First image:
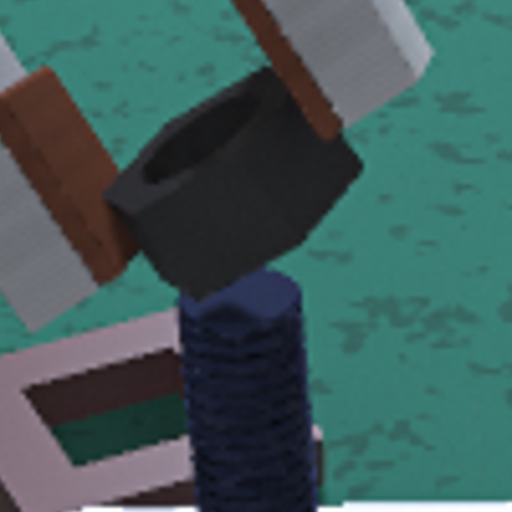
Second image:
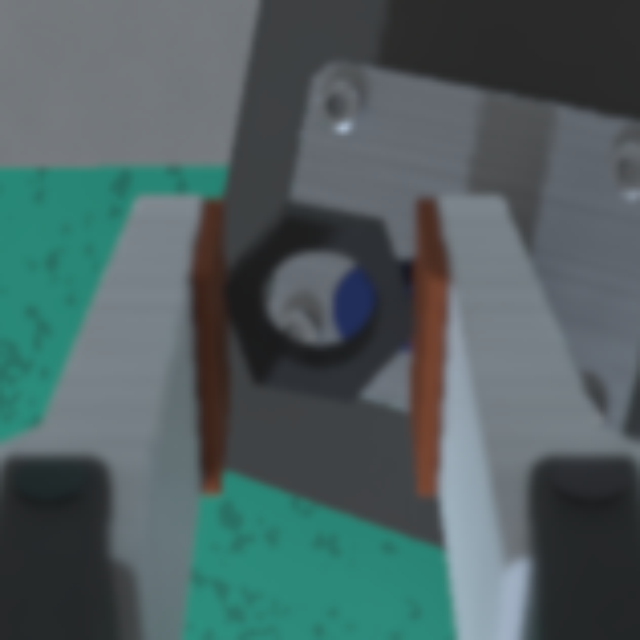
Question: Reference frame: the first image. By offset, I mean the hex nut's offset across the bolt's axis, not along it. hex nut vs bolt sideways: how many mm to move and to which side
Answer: 2.4 mm, left

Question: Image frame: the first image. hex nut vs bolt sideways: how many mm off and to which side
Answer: 2.4 mm, right

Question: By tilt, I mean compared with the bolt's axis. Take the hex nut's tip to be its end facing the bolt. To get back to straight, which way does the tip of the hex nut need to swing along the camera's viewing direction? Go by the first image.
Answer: Away from the camera

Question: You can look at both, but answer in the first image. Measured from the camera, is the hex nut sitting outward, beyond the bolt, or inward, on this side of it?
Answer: Inward

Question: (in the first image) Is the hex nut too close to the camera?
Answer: Yes.

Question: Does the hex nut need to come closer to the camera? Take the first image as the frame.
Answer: No.

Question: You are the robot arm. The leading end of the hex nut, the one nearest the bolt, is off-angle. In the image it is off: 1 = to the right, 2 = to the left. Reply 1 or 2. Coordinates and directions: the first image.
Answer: 1

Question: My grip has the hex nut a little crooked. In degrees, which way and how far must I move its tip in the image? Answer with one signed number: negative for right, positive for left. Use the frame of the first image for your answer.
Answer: 29.3°

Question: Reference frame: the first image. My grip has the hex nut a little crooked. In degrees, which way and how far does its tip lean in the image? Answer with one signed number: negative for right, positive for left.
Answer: -29.3°
